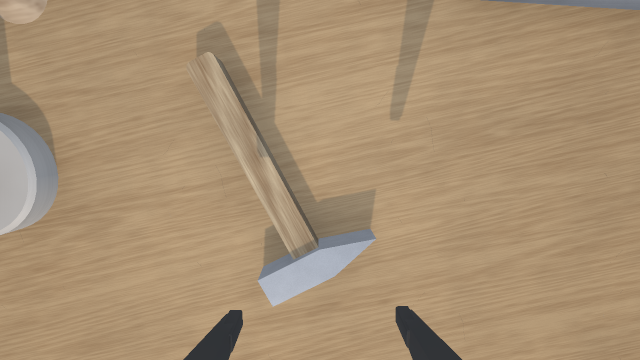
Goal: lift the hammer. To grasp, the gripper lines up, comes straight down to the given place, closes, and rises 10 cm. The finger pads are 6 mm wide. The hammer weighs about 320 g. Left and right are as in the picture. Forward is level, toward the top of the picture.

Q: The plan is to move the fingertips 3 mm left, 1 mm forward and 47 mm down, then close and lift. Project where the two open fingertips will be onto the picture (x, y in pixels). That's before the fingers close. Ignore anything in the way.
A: (255, 275) and (372, 272)

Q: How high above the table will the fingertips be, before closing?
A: 31 mm

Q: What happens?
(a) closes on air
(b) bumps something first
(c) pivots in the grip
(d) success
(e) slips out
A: a

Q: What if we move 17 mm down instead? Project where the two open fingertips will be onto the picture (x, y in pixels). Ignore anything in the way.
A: (250, 299) and (387, 296)

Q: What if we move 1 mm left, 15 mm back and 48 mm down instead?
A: (259, 295) and (374, 292)

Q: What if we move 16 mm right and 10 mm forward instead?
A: (271, 300) and (425, 296)
